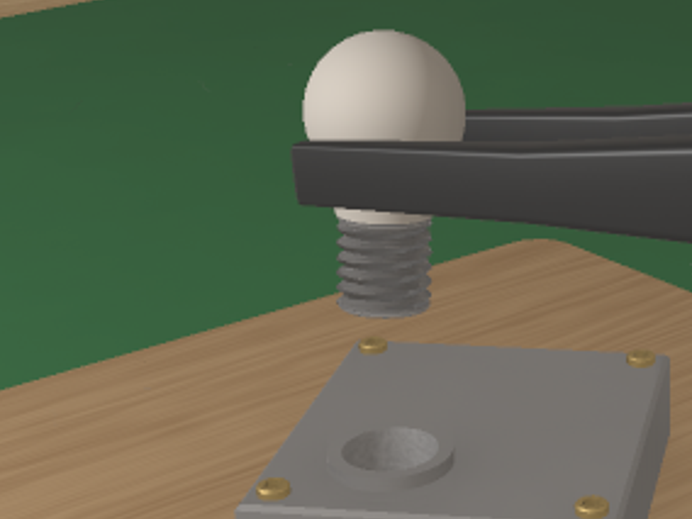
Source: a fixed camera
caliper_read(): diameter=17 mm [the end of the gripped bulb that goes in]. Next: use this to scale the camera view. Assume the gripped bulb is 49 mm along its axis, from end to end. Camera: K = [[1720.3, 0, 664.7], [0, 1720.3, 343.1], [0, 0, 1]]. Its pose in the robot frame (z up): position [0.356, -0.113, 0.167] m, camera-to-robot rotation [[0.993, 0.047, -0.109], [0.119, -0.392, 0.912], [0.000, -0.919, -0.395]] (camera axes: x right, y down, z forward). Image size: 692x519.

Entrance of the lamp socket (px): (390, 448)
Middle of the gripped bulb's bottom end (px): (384, 306)
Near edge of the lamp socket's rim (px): (392, 470)
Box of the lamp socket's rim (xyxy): [341, 427, 438, 471]
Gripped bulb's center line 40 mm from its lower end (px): (385, 82)
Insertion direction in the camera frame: [0.00, 0.92, 0.39]
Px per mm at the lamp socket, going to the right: 5.4
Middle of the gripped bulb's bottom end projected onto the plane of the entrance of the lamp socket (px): (394, 455)
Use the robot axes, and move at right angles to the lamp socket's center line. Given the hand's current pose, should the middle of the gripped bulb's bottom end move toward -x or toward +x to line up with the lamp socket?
-x
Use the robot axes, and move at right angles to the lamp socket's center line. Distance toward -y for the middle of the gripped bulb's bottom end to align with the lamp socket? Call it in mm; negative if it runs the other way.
-2.6
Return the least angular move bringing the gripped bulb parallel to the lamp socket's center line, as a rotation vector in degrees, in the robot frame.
[6, -2, 0]
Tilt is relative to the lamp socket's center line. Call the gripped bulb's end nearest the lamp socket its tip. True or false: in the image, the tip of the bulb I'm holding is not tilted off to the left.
False
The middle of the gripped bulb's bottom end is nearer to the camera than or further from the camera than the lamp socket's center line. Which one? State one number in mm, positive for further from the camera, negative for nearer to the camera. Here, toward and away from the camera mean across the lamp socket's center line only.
-2.9
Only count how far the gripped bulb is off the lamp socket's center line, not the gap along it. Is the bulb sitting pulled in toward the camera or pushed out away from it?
Pulled in toward the camera, 2.9 mm.
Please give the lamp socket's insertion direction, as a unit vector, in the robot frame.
[0.00, 0.00, -1.00]
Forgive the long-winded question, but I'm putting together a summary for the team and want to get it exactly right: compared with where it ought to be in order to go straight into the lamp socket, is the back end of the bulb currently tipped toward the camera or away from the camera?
Away
